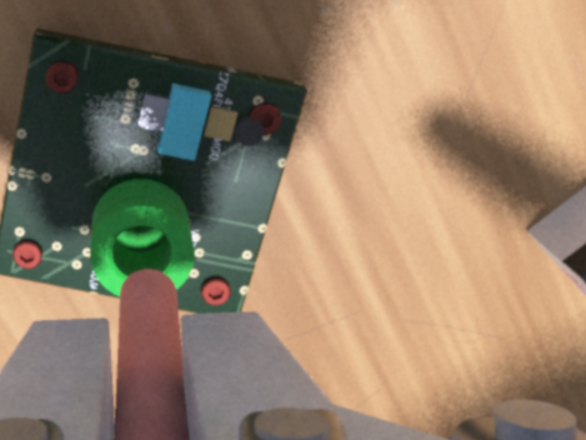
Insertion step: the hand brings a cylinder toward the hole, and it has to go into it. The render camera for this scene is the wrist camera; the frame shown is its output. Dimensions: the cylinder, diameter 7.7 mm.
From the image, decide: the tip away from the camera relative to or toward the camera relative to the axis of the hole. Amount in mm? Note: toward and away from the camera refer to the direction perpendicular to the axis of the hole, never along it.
0 mm
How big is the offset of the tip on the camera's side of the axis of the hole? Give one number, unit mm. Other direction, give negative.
0
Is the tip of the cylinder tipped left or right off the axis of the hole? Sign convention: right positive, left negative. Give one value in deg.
1
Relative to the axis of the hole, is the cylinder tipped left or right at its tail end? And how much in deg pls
Left, 1°
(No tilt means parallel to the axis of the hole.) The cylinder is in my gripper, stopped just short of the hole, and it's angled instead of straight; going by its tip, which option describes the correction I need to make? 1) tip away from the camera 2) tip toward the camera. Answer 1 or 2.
1
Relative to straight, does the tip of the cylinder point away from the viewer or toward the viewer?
toward
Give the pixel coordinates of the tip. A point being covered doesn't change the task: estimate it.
(148, 294)
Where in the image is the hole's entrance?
(142, 254)
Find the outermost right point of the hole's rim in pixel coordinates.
(172, 253)
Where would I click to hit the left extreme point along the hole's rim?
(112, 256)
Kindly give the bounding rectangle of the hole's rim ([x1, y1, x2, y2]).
[112, 227, 172, 281]
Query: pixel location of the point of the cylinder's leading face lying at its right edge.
(176, 293)
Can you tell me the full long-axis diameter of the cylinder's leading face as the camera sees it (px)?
57 px
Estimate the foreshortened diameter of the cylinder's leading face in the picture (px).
49 px
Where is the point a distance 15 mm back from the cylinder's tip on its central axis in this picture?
(149, 362)
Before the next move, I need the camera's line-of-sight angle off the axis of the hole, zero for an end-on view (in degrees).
27°
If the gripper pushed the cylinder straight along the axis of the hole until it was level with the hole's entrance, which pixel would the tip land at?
(146, 257)
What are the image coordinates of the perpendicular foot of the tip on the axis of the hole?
(144, 291)
